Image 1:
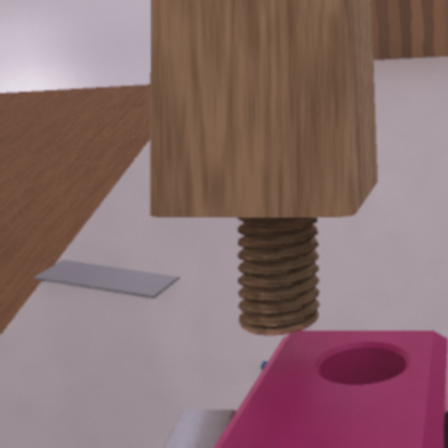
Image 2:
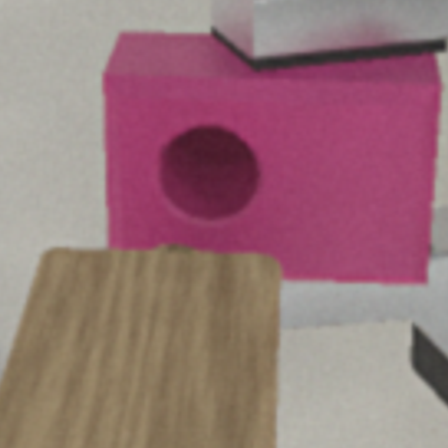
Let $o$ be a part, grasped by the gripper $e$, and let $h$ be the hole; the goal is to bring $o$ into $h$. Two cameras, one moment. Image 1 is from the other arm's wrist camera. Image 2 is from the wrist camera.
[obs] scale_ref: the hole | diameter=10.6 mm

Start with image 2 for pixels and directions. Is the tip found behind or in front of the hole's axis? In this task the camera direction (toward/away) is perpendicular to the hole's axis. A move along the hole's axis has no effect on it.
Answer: behind

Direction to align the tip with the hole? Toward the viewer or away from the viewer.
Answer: toward

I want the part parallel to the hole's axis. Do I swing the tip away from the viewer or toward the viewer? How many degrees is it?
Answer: 0.0°

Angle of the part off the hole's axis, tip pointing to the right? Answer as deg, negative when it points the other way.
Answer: 0.0

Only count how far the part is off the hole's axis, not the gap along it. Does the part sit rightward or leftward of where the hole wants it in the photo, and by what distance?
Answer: Leftward, 1 mm

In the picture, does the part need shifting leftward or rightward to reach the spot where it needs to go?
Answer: It needs shifting rightward.
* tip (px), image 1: [279, 320]
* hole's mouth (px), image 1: [363, 361]
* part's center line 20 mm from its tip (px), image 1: [277, 163]
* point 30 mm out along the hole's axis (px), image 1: [360, 116]
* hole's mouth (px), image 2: [208, 175]
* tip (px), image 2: [176, 284]
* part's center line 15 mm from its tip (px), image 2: [162, 353]
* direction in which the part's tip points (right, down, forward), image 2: [0.03, -0.45, 0.89]
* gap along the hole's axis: 4 mm
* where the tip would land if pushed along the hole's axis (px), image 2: [179, 268]
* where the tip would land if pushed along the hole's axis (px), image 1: [280, 350]
